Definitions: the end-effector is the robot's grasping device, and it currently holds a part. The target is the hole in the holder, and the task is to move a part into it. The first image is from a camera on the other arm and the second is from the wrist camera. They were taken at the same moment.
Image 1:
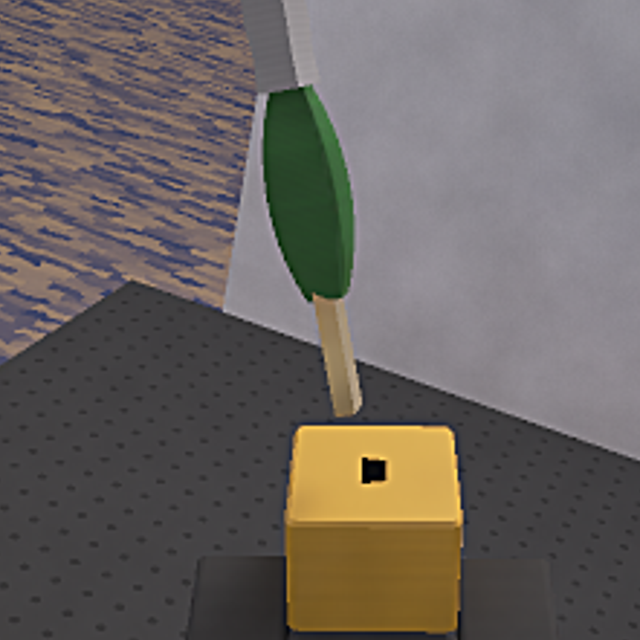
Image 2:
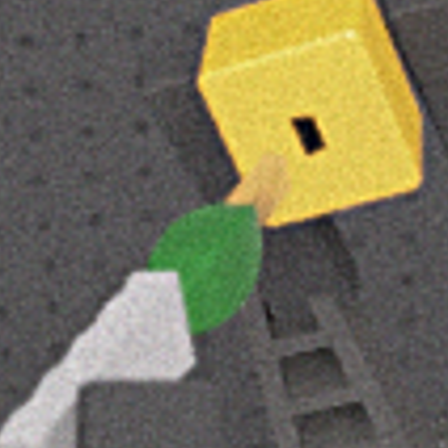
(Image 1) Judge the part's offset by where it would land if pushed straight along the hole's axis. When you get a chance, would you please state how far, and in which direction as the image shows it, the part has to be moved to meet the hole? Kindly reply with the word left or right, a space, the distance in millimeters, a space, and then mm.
right 2.2 mm
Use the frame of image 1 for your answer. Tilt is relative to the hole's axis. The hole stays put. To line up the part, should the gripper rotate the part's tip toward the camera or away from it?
Rotate the tip 13° away from the camera.
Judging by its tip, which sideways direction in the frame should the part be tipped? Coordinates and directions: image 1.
Left
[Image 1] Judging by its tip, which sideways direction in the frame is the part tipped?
Right
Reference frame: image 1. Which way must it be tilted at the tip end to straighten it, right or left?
left
